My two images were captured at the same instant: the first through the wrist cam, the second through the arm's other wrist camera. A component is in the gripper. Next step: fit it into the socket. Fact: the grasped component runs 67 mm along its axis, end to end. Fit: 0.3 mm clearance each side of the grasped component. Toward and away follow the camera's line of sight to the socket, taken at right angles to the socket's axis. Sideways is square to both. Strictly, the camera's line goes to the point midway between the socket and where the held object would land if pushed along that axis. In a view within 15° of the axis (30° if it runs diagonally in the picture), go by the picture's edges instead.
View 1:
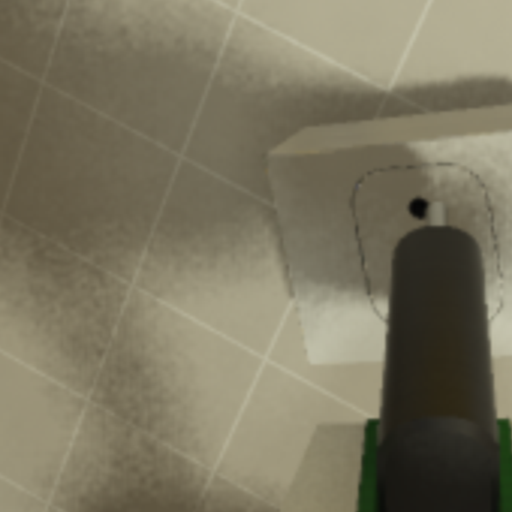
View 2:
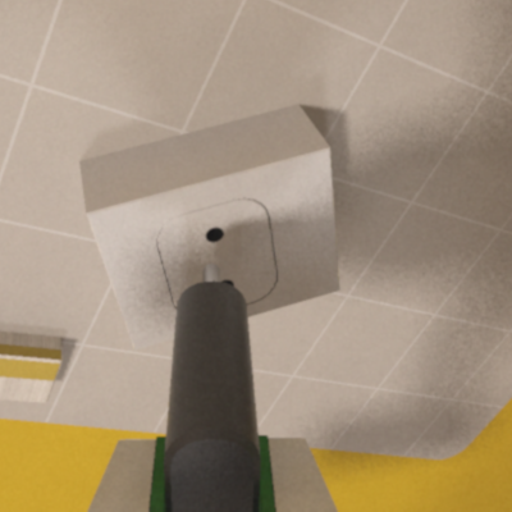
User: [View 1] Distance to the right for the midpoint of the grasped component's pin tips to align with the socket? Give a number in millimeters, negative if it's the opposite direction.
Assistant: -2.0
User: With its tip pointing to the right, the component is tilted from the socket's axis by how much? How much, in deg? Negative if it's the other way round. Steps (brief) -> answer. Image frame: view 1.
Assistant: Tip at (437, 250)
50 mm back along its center line: (438, 434)
If it were straight, that would be at (363, 381)
The difference has a component of 92.2 px to the right
At about 6.7 px/mm, that's 92.2 / 6.7 = 13.8 mm
Its rear end leans asin(13.8 / 50) = 16° that way, so its tip points to the left
=> -16
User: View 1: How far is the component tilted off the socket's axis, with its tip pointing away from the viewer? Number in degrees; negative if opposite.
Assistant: -3
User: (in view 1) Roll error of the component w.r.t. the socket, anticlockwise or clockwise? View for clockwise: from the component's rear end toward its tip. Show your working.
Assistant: Across its tip, its midline runs from (427, 250) to (447, 250)
Matched to the socket, that would run from (427, 251) to (447, 248)
So it's rolled about 11° clockwise
=> Clockwise
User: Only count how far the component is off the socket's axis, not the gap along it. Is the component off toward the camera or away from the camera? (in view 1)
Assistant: toward the camera
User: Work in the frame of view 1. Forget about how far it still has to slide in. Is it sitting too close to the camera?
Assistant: Yes
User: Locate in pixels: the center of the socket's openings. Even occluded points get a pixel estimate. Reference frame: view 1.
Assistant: (426, 249)
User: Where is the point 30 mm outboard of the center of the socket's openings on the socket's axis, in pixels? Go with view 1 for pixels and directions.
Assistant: (389, 313)
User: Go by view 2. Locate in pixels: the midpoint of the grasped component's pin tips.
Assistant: (211, 301)
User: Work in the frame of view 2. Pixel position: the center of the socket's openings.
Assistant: (220, 261)
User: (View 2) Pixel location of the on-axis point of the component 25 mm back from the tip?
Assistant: (211, 362)
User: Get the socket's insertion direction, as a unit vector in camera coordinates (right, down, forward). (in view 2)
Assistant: [-0.24, -0.56, 0.79]
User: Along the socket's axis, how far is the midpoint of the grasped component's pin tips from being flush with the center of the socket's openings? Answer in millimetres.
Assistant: 10.1 mm
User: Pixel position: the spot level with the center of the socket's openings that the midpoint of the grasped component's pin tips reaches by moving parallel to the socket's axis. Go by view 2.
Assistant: (203, 276)
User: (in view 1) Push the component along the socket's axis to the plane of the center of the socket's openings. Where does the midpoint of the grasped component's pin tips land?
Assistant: (447, 231)
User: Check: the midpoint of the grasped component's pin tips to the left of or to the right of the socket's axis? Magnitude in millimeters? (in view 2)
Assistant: 5.6 mm left
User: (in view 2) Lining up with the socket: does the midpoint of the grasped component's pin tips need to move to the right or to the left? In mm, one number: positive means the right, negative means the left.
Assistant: 5.6
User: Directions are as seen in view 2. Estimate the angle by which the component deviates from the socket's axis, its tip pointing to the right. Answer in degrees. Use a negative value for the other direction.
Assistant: 10
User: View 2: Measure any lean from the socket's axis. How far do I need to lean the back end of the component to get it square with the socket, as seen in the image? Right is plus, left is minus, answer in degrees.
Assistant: 10°
